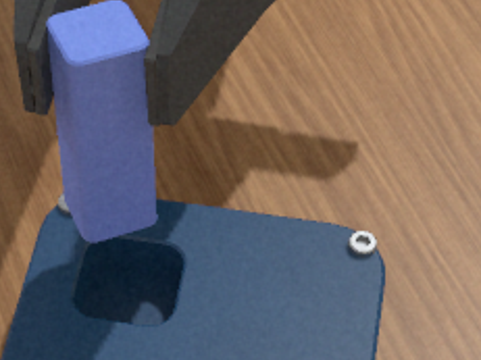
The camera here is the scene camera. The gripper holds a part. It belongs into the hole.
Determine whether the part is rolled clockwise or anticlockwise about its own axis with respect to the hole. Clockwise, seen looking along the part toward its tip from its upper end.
Anticlockwise

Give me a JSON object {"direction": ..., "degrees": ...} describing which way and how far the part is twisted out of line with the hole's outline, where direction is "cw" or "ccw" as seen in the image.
{"direction": "ccw", "degrees": 32}

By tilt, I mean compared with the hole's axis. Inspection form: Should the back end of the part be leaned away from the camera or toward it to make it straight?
The back end should be leaned 7° toward the camera.

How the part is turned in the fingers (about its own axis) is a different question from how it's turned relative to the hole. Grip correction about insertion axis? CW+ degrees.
+32°

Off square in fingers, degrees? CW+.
-32°

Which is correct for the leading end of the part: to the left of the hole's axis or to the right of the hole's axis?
Left

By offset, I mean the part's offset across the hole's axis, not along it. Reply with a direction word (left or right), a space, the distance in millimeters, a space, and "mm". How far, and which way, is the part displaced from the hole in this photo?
left 3.0 mm

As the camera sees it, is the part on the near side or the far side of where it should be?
the far side

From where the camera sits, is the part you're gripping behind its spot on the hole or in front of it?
Behind

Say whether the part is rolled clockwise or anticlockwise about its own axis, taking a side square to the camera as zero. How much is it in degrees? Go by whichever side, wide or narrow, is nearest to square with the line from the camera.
17° anticlockwise

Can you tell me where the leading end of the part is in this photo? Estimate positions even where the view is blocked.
(110, 210)

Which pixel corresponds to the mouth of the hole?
(128, 278)

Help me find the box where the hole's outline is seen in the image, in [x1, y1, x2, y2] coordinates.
[68, 231, 187, 328]

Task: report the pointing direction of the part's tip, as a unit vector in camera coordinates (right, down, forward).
[0.04, 0.70, 0.71]

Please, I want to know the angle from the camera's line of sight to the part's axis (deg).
45

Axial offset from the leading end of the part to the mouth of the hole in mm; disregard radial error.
15.9 mm

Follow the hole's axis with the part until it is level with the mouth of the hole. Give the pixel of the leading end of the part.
(113, 258)

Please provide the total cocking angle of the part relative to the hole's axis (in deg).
7
